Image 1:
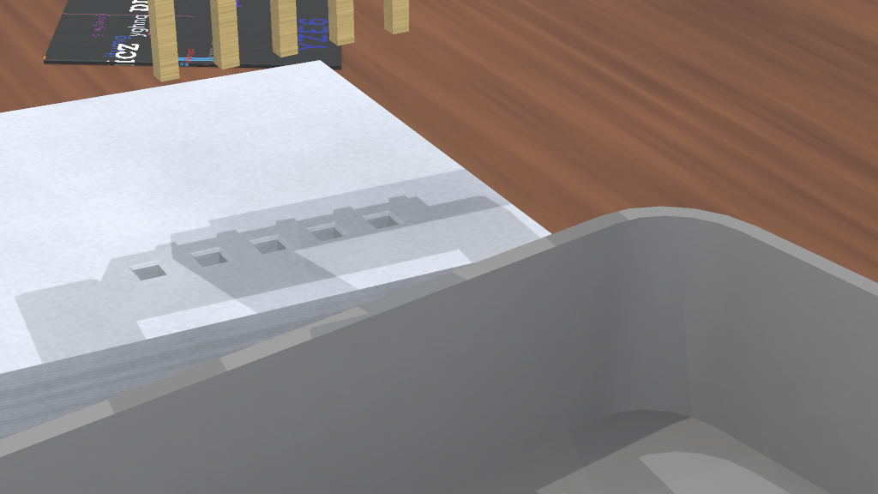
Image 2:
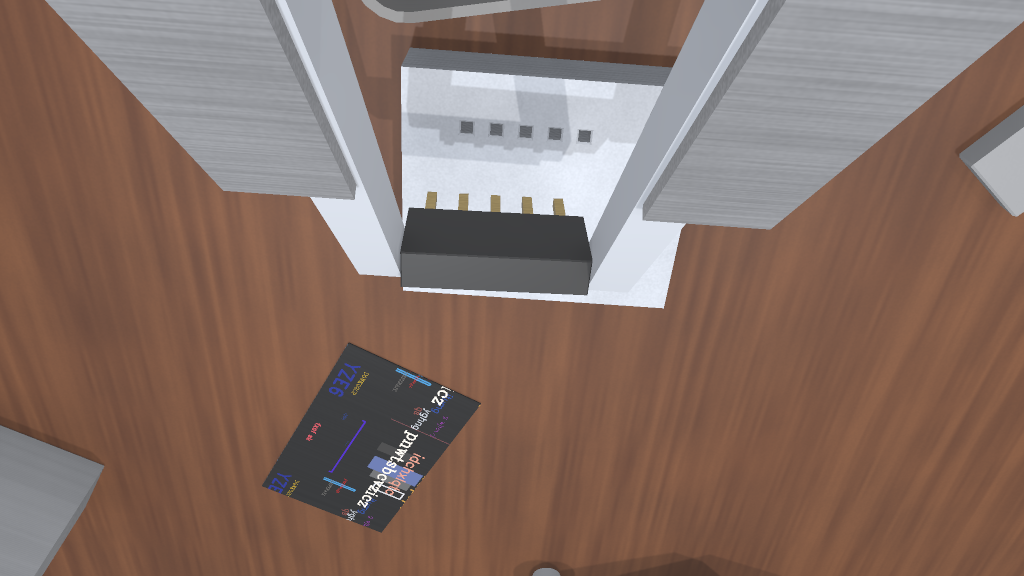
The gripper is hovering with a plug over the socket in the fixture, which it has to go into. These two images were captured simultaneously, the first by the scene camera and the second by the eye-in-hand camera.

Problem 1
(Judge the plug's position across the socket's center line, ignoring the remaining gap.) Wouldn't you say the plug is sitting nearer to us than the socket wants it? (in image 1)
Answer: No

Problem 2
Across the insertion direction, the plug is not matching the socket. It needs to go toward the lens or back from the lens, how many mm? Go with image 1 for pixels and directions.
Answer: Toward the lens, 12.3 mm.

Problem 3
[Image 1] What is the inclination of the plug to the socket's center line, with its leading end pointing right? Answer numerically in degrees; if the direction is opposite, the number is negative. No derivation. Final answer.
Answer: 2

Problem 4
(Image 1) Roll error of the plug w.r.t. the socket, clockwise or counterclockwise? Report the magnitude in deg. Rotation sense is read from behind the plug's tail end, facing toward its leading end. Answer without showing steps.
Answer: 0 deg

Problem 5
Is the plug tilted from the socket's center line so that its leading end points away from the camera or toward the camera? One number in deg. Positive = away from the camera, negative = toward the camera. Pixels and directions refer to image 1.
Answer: 0

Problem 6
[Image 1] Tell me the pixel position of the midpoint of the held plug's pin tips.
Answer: (285, 52)

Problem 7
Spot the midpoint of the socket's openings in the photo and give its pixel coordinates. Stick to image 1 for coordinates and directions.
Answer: (270, 243)

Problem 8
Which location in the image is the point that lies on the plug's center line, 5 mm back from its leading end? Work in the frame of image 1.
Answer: (283, 15)

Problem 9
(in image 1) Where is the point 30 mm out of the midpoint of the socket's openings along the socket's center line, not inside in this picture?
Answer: (269, 16)

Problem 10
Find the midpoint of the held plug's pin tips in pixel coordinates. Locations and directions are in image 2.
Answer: (495, 199)

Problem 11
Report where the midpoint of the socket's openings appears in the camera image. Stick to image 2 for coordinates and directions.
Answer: (525, 132)

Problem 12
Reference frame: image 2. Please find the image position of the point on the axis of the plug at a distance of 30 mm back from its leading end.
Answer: (495, 261)

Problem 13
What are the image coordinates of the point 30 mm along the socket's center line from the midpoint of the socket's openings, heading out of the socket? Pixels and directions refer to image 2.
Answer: (525, 179)

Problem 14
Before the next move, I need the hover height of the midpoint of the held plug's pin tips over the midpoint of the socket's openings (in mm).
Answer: 20.8 mm

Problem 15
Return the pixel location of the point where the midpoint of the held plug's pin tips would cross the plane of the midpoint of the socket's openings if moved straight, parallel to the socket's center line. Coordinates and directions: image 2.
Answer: (497, 166)

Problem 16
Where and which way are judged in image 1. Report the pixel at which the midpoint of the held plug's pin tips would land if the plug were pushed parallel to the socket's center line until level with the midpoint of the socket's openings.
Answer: (285, 200)

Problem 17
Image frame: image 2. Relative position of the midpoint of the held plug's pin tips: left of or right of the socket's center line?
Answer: left

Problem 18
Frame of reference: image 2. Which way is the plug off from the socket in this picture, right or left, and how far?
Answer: Left, 7.2 mm
